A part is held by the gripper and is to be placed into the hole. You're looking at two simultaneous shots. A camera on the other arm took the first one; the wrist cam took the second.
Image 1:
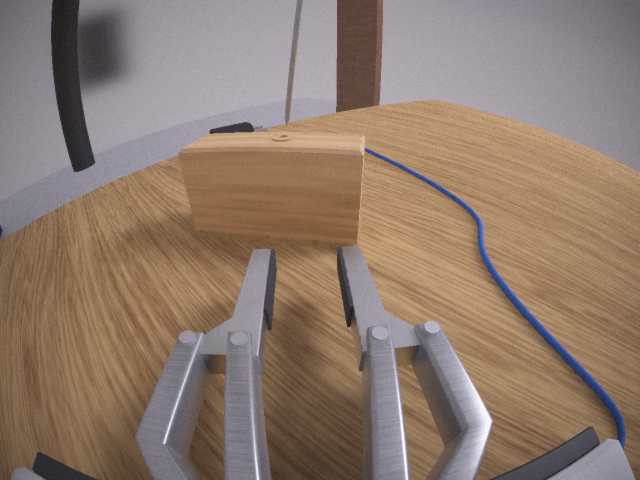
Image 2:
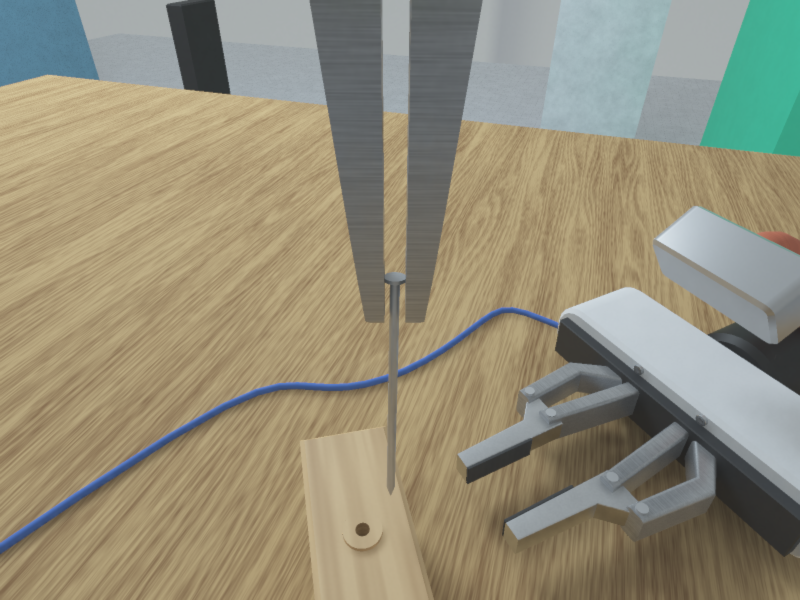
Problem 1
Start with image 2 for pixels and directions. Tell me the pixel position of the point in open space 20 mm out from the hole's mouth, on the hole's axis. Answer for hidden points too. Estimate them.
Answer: [360, 490]

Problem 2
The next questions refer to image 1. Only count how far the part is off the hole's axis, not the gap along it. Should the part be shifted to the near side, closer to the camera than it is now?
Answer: No

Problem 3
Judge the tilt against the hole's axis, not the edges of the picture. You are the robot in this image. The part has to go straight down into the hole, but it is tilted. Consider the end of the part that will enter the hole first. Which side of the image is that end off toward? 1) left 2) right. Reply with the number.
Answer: 1

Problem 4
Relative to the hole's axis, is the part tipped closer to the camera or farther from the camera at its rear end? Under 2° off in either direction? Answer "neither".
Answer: closer

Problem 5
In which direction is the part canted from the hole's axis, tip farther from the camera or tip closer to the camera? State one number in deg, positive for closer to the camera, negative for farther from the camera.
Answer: -5

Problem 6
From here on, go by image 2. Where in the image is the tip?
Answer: [390, 495]

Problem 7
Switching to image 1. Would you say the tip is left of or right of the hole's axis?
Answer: right

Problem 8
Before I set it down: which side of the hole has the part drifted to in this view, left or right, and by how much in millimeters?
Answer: Right, 2 millimeters

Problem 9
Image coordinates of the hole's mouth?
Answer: [283, 136]

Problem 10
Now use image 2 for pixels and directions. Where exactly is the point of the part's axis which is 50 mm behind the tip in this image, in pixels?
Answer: [393, 359]

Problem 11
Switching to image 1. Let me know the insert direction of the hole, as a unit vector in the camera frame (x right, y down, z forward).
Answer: [0.00, 0.82, 0.58]

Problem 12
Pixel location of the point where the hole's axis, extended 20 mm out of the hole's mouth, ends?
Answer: [281, 97]

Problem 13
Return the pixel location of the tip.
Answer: [286, 126]

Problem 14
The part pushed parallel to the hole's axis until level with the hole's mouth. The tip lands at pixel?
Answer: [287, 141]

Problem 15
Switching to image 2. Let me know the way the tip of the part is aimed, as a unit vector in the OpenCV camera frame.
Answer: [-0.02, 0.89, 0.46]

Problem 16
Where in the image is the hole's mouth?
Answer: [362, 529]

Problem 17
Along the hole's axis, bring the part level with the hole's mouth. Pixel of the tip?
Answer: [390, 509]
